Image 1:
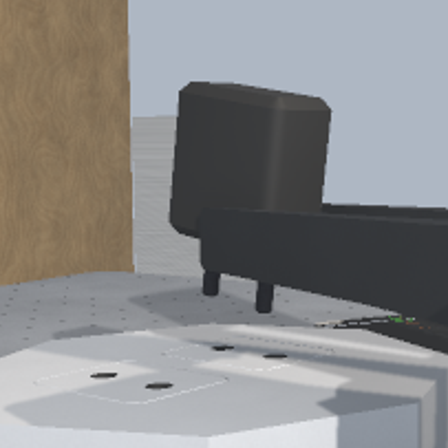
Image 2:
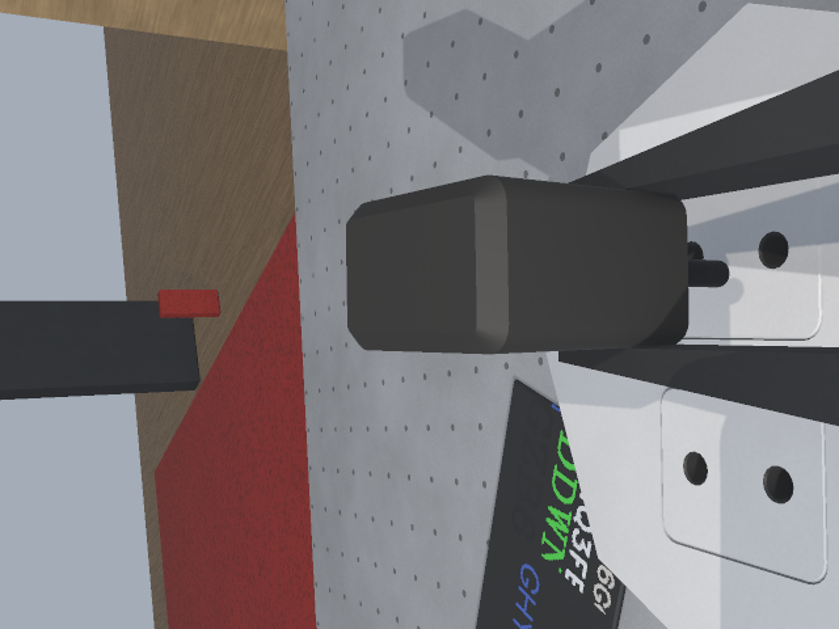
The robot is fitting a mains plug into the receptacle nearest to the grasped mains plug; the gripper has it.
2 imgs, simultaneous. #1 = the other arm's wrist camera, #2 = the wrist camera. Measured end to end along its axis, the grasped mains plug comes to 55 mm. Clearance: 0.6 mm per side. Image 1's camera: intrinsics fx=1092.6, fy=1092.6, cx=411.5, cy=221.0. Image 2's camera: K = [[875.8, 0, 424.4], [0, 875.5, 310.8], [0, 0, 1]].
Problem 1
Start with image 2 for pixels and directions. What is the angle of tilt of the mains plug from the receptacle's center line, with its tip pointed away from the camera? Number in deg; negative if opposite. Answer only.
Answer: 8
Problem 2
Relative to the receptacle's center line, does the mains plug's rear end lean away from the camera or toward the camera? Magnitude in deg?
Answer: toward, 8°
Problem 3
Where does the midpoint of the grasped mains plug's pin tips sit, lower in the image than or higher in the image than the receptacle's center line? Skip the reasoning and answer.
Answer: lower
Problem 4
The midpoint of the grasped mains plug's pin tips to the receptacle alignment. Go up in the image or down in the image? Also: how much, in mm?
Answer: up, 4.1 mm
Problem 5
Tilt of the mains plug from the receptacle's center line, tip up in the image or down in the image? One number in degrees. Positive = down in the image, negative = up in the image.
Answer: 1
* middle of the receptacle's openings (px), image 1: (248, 352)
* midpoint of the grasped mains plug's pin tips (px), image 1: (236, 303)
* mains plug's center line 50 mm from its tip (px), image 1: (254, 111)
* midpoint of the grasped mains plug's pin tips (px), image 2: (672, 276)
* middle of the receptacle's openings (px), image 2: (730, 254)
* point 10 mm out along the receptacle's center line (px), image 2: (687, 253)
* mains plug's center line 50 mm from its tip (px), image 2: (436, 271)
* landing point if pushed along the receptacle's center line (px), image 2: (730, 277)
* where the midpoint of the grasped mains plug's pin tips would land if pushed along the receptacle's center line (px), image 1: (237, 354)
